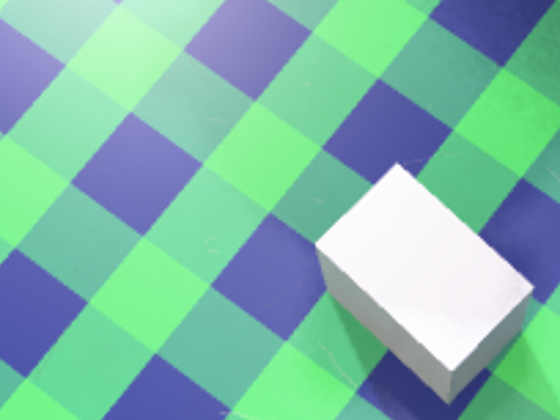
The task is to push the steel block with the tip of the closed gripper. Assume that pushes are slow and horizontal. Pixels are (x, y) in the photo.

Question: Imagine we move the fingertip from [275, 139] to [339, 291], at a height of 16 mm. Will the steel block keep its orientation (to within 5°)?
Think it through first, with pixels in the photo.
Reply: In the photo, it goes mostly down.
The center of mass is at [423, 289].
The push's line passes left of the center of mass.
Pushing down, left of the center of mass, turns it counterclockwise.
Answer: No.
